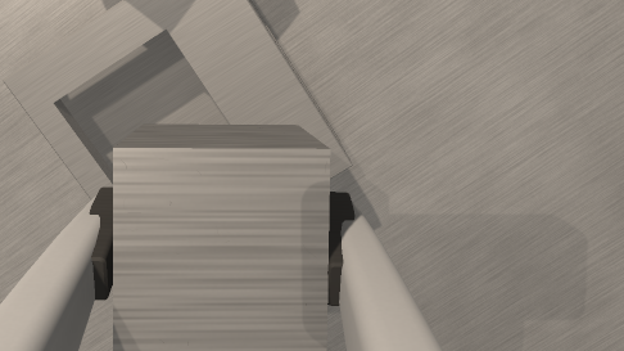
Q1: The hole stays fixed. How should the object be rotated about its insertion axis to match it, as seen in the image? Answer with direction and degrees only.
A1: counterclockwise 34 degrees
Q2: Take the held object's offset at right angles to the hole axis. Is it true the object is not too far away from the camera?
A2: No
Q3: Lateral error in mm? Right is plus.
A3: 25 mm
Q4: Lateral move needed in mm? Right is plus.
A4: -25 mm
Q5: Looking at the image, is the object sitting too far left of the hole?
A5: No
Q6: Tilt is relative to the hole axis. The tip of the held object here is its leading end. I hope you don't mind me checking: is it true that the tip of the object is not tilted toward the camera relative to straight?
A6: Yes
